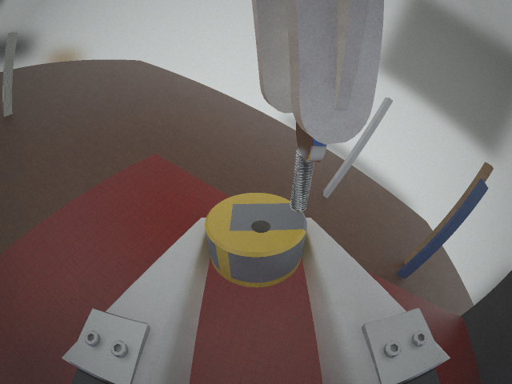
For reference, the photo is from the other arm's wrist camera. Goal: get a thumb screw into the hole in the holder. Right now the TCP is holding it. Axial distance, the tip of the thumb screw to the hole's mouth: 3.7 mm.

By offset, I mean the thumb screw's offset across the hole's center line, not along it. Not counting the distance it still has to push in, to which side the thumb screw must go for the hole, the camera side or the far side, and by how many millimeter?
To the camera side, 8 mm.
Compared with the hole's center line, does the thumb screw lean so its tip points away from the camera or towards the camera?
away
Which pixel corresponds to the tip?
(298, 206)
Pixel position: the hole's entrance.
(260, 226)
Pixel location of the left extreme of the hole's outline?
(251, 225)
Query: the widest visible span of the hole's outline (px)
20 px
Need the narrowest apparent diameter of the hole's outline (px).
12 px
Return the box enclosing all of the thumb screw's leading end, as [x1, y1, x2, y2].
[289, 201, 306, 212]
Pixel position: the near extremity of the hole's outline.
(259, 232)
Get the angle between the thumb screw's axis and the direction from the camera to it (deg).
48.4 deg
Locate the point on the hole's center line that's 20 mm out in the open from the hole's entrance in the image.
(261, 170)
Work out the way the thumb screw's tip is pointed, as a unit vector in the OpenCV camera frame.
[0.01, 0.78, 0.62]
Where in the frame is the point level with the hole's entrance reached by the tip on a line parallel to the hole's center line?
(296, 215)
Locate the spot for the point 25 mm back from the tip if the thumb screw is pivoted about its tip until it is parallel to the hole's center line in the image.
(305, 136)
